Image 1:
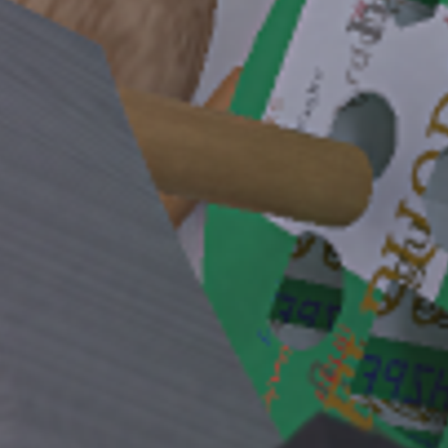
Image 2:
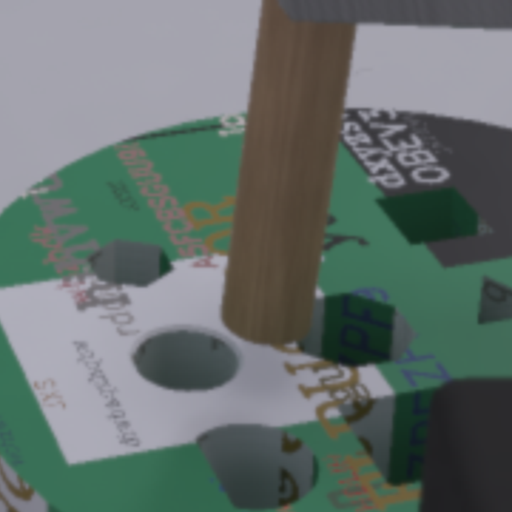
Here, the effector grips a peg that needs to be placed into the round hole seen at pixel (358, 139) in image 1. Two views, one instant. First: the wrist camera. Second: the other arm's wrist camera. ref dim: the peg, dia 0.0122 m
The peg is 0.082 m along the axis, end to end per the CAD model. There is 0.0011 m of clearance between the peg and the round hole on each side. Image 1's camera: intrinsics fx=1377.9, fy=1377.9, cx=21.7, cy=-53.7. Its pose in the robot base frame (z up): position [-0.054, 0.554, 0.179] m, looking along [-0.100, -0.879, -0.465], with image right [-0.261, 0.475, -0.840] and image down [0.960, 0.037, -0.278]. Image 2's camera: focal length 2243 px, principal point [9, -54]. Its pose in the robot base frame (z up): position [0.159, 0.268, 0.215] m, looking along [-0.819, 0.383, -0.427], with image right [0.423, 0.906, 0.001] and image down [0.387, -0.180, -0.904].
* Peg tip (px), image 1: [339, 185]
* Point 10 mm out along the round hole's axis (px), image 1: [308, 124]
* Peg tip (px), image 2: [265, 319]
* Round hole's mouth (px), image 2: [186, 357]
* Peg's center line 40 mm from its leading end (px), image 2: [303, 55]
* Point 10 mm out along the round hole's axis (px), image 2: [188, 296]
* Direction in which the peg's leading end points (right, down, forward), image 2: [-0.07, 0.90, 0.42]
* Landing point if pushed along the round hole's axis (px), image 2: [262, 372]
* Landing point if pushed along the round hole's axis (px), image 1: [383, 197]
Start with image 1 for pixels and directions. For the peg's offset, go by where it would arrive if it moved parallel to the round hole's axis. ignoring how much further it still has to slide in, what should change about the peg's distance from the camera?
make it farther
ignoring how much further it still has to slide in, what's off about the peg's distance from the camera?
it's too close
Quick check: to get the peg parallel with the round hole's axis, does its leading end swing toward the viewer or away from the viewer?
Toward
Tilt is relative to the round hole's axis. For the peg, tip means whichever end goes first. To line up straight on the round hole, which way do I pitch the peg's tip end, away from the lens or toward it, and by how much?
Toward the lens, 4°
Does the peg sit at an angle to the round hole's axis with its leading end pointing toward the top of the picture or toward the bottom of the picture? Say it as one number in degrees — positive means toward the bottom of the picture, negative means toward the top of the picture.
-1
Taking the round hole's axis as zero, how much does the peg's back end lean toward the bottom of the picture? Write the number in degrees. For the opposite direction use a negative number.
1
